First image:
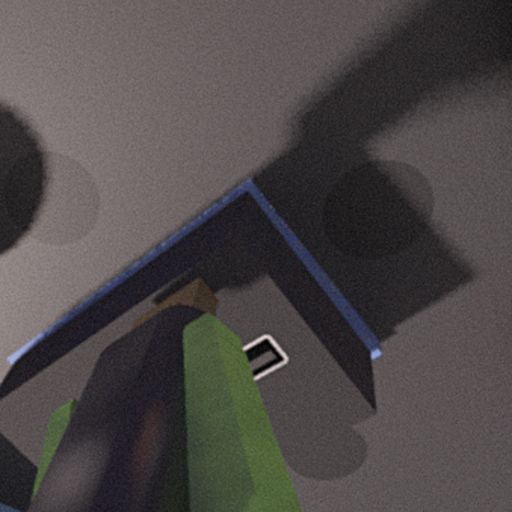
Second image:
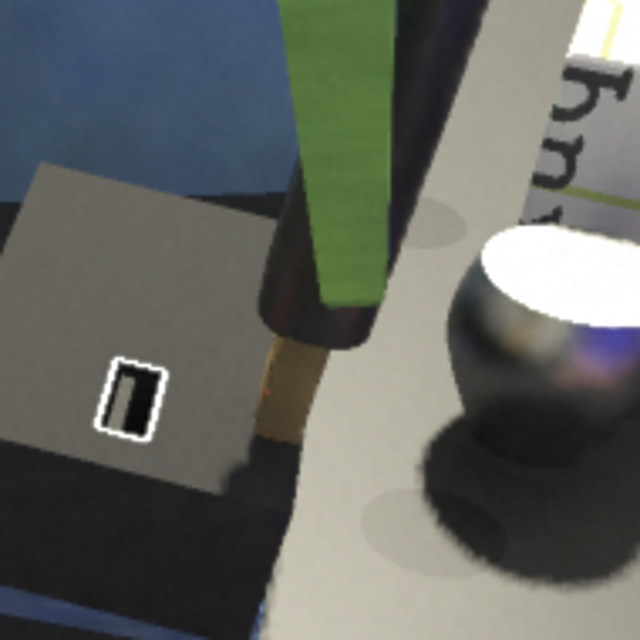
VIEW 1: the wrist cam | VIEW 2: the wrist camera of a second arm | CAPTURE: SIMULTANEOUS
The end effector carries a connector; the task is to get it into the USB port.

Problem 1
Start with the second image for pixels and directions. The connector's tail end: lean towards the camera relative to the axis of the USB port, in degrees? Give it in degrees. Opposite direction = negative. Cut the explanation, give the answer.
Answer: 0

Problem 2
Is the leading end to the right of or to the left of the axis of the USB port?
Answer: right

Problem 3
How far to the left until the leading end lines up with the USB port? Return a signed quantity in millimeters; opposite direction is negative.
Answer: 14
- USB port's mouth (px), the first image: (242, 368)
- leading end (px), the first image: (176, 310)
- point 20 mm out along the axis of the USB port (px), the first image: (228, 452)
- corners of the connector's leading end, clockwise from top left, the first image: (134, 320), (200, 276), (220, 300), (153, 343)
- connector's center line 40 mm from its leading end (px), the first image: (109, 508)
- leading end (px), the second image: (280, 406)
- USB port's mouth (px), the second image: (131, 399)
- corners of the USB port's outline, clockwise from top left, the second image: (118, 360), (163, 371), (146, 439), (98, 427)
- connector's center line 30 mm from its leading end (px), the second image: (376, 116)
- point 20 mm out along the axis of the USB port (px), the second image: (178, 216)
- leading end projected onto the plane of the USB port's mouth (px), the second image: (272, 430)
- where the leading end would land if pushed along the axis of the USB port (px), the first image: (179, 301)
